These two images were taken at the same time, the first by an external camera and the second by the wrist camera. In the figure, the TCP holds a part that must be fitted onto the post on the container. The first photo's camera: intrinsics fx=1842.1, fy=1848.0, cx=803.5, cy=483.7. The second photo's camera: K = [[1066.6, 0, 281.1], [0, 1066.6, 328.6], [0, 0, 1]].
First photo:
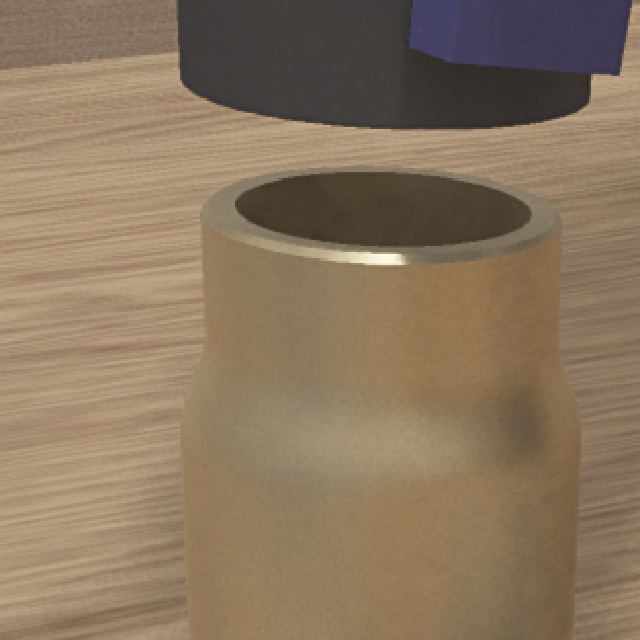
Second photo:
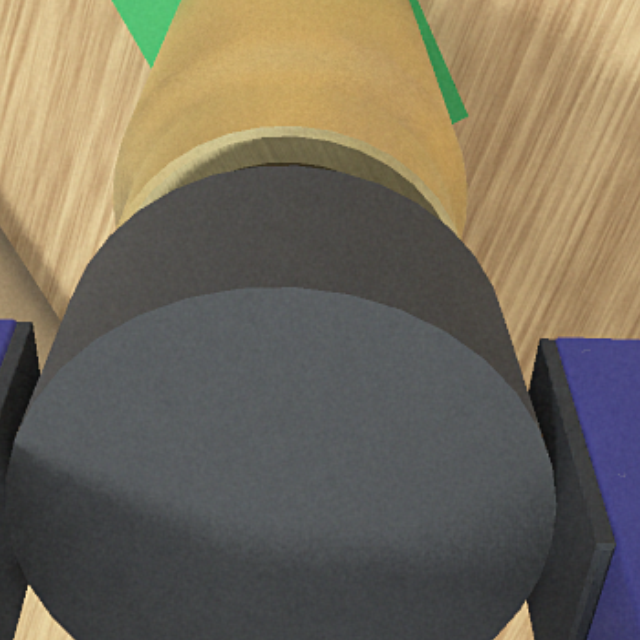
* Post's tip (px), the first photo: [385, 207]
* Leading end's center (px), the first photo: [390, 86]
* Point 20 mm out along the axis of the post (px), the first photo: [385, 39]
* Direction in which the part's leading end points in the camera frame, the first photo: [-0.09, 0.92, 0.38]
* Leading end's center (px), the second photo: [284, 373]
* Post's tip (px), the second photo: [286, 302]
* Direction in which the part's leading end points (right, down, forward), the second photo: [0.02, -0.51, 0.86]
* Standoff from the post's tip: 14 mm
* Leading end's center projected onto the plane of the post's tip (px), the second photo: [286, 306]
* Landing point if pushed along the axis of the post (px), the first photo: [390, 206]

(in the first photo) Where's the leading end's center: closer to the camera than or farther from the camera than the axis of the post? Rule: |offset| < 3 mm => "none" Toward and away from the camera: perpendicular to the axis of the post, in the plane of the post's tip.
none
